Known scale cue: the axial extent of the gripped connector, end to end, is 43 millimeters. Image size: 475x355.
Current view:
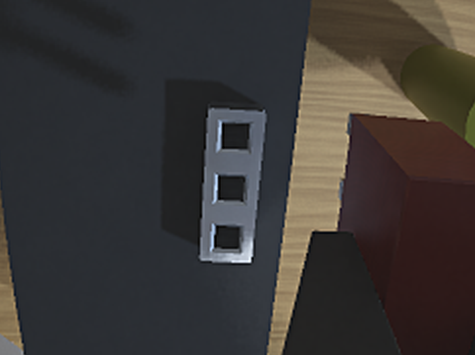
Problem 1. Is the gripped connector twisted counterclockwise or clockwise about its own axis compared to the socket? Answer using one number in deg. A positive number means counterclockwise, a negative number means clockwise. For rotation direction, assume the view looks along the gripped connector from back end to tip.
2
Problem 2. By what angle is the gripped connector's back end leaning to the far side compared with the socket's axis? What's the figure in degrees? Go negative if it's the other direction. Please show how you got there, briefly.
Tip at (349, 187)
30 mm back along its center line: (398, 274)
If it were straight, that would be at (394, 273)
The difference has a component of 1.6 px to the far side
At about 6.27 px/mm, that's 1.6 / 6.27 = 0.3 mm
Its back end leans asin(0.3 / 30) = 1° that way, so its tip points to the near side
=> 1
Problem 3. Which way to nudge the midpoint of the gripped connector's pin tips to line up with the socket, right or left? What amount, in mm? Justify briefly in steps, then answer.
Tip at (349, 187), socket at (230, 189)
Gap along the axis ≈ 22.6 mm
Pushed straight in, it lands at (327, 148)
Its miss has a component of 104.4 px right
Scale that way ≈ 4.67 px/mm
Offset = 104.4 / 4.67 = 22.4 mm
=> Left, 22.4 mm
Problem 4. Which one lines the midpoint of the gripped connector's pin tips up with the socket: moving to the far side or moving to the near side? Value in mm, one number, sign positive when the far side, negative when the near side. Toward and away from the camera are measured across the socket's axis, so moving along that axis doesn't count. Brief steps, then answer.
Tip at (349, 187), socket at (230, 189)
Gap along the axis ≈ 22.6 mm
Pushed straight in, it lands at (327, 148)
Its miss has a component of 14.9 px to the near side
Scale that way ≈ 4.34 px/mm
Offset = 14.9 / 4.34 = 3.4 mm
=> 3.4
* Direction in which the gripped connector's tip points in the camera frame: [-0.06, -0.55, 0.83]
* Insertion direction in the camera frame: [-0.04, -0.55, 0.84]
